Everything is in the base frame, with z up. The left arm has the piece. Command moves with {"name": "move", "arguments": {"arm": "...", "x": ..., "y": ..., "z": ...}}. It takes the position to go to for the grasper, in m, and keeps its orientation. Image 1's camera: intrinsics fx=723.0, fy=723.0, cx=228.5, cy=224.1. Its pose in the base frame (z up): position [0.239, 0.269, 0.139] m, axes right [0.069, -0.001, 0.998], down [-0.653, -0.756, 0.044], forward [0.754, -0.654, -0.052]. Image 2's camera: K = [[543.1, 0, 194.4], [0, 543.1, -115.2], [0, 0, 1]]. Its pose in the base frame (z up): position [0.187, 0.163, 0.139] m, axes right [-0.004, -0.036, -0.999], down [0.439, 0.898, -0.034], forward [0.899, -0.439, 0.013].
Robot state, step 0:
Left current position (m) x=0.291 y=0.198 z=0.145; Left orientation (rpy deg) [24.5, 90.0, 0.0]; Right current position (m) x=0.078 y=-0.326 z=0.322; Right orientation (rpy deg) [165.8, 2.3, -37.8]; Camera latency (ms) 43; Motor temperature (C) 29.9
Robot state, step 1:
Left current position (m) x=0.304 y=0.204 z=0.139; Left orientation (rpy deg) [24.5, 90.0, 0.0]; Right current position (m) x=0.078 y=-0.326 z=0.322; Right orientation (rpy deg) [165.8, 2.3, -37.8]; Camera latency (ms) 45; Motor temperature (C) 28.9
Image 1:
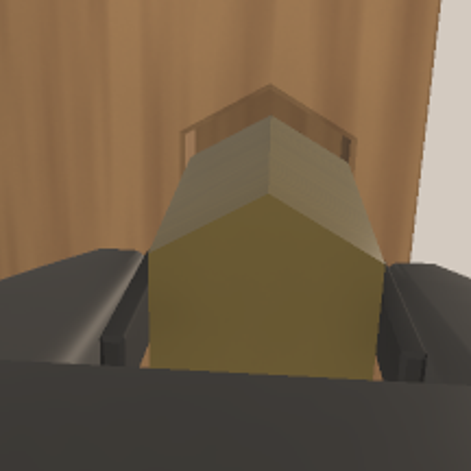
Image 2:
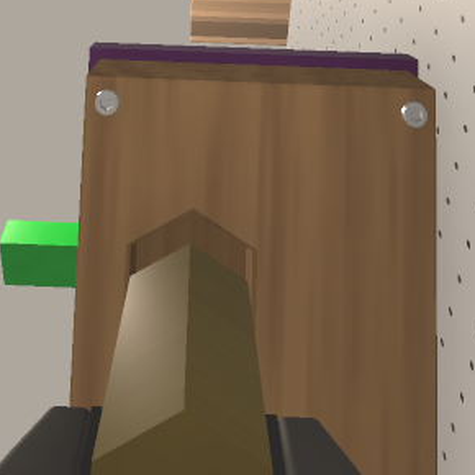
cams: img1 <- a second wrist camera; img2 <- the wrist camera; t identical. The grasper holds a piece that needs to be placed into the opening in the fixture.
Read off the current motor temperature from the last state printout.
28.9 C
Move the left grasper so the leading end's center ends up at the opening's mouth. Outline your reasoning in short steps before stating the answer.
Now at x=0.304 y=0.204 z=0.139
Move by x=0.009 y=-0.003 z=0.000
x: 0.304 + 0.009 = 0.313
y: 0.204 - 0.003 = 0.201
z: 0.139 + 0.000 = 0.139
Answer: {"name": "move", "arguments": {"arm": "left", "x": 0.313, "y": 0.201, "z": 0.139}}
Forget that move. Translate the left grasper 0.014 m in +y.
{"name": "move", "arguments": {"arm": "left", "x": 0.304, "y": 0.218, "z": 0.139}}
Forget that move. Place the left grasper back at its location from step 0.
{"name": "move", "arguments": {"arm": "left", "x": 0.291, "y": 0.198, "z": 0.145}}
